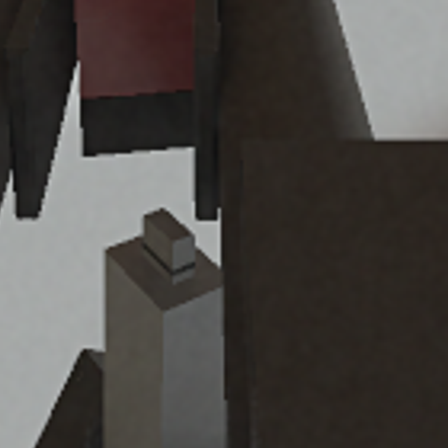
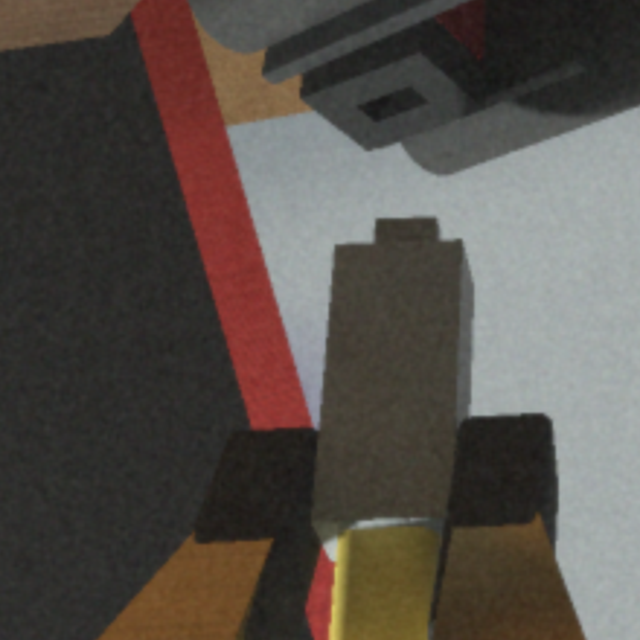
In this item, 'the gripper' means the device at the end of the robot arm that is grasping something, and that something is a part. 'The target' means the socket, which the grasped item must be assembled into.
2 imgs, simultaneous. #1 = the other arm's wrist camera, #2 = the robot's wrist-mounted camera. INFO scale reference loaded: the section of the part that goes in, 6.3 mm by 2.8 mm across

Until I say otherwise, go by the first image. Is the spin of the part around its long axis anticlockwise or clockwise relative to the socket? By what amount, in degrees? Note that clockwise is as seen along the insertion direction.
26.4° clockwise
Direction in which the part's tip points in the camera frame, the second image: [-0.04, -0.86, 0.51]
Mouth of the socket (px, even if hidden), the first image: [135, 116]
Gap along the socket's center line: 13.0 mm
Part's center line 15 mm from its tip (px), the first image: [166, 345]
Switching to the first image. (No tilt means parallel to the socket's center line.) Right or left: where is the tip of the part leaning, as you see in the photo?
right
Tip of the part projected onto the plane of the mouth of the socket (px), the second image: [411, 119]
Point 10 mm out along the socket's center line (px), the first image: [138, 201]
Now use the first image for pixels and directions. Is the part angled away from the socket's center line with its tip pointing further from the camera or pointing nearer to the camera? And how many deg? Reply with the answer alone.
0.2° further
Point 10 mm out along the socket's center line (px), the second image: [389, 185]
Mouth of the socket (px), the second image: [392, 104]
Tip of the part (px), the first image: [168, 224]
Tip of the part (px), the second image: [408, 224]
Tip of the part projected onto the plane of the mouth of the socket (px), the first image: [165, 114]
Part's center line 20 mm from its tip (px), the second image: [398, 400]
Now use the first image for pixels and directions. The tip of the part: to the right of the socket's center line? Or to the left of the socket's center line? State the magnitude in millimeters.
3.2 mm right
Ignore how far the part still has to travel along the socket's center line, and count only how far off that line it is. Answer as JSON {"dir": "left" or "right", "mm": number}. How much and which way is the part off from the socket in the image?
{"dir": "right", "mm": 3.2}
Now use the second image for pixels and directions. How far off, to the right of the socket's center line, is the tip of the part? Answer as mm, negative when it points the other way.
+2.0
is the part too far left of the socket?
no
